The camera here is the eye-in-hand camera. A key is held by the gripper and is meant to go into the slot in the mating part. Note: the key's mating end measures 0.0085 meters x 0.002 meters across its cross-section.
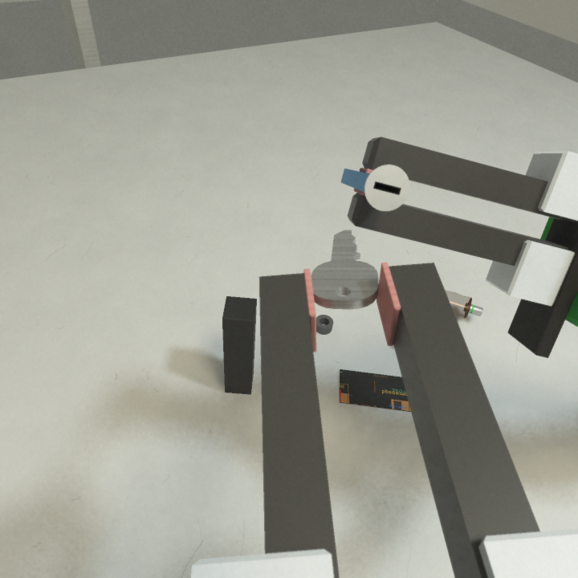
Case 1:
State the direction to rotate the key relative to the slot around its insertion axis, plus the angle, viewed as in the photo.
clockwise, 18°

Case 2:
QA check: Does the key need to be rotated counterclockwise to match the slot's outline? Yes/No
No

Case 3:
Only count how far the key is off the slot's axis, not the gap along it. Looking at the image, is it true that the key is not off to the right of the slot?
Yes

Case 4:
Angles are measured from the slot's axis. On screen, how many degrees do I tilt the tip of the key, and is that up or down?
21°, down

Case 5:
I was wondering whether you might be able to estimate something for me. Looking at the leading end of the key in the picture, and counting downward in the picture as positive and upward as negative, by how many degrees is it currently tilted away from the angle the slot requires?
-21°

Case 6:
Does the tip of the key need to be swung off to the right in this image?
No.

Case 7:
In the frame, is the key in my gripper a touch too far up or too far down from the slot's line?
down

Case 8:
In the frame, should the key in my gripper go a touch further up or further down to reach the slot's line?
up
